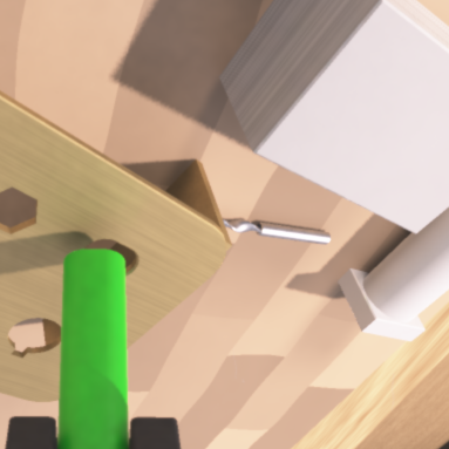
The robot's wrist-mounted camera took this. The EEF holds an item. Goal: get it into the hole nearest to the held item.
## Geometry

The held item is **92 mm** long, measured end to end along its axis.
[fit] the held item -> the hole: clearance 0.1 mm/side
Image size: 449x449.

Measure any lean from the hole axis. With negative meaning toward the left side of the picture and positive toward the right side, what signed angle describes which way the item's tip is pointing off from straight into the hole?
+9.1°
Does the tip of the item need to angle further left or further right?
Further left
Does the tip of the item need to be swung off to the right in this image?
No.
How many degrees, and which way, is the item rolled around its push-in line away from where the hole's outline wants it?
38.0° counterclockwise.
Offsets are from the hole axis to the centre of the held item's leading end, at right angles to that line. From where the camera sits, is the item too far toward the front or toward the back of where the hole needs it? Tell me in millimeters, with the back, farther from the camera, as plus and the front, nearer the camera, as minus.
-7.1 mm
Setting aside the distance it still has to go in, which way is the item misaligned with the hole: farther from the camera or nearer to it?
Nearer
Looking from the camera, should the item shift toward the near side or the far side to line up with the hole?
Far side
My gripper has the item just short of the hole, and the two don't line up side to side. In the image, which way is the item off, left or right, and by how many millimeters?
Left, 4.6 mm
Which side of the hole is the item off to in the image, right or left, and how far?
Left, 4.6 mm
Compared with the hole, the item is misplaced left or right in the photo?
Left
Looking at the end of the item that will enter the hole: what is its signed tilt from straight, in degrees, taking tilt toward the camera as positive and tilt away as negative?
5.5°
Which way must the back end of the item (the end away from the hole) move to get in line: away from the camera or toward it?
Toward it
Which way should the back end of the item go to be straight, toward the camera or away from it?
Toward the camera, by 5.5°.
